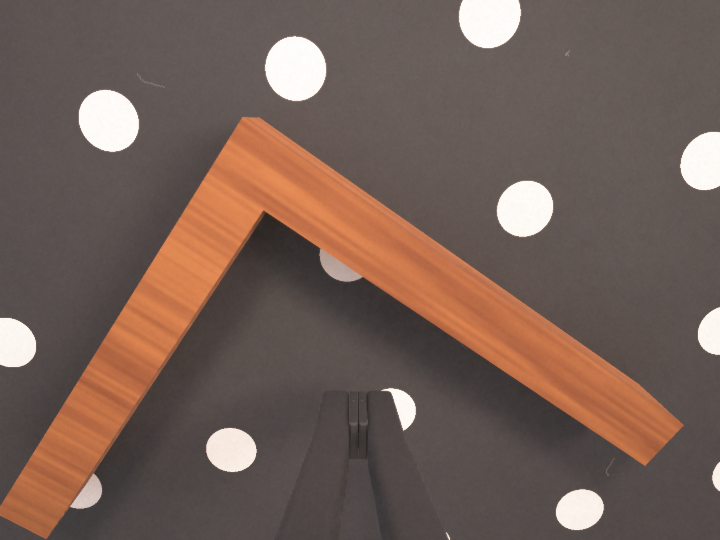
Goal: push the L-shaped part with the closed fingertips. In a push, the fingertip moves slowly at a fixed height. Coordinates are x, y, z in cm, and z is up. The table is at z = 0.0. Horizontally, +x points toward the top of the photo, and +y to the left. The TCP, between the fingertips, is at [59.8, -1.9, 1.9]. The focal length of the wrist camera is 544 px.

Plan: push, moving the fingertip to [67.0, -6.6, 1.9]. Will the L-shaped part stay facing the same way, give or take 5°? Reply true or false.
false

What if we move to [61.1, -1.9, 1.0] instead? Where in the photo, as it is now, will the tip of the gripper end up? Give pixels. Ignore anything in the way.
[357, 357]

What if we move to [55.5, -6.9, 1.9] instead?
[510, 526]

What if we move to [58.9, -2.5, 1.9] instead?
[374, 436]

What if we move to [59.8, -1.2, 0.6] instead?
[334, 386]
